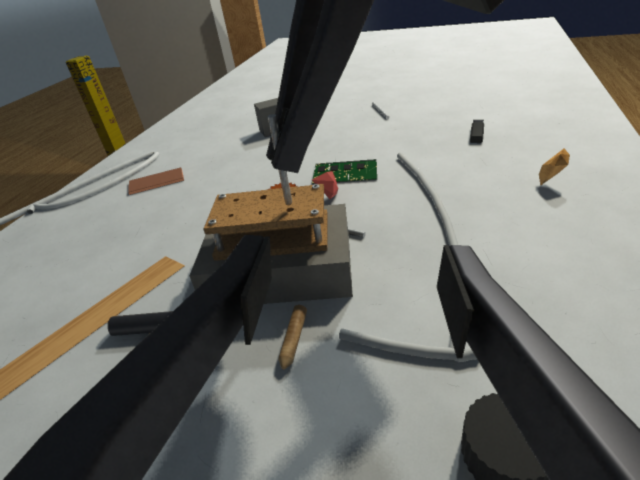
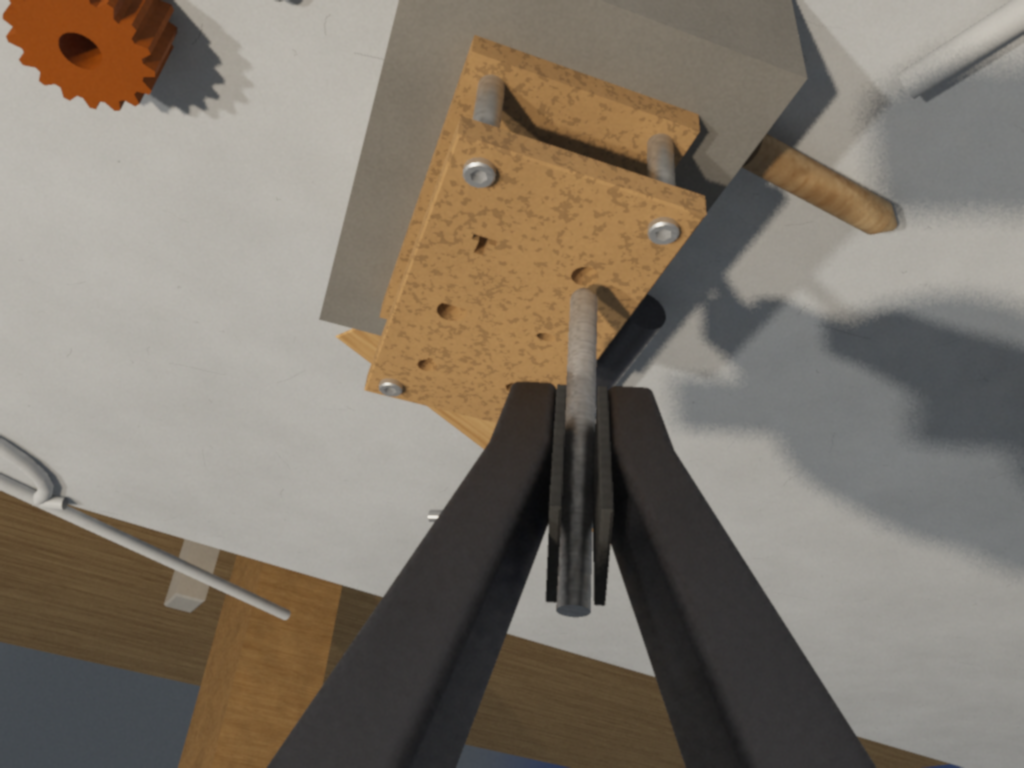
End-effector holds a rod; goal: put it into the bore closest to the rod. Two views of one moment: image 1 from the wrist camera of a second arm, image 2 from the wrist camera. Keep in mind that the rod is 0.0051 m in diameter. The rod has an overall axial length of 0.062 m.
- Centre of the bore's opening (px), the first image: (290, 209)
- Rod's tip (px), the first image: (289, 204)
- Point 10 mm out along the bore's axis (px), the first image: (287, 197)
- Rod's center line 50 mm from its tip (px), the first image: (275, 135)
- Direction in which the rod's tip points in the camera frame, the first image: [0.12, 0.80, 0.59]
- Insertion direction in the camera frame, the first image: [0.12, 0.80, 0.59]
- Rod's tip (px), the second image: (584, 291)
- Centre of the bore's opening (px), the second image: (585, 276)
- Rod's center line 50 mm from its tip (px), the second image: (576, 535)
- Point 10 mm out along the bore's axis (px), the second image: (583, 316)
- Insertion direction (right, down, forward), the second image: [0.07, -0.82, 0.57]
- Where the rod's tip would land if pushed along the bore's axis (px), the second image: (584, 276)
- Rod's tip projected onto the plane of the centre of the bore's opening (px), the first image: (290, 209)
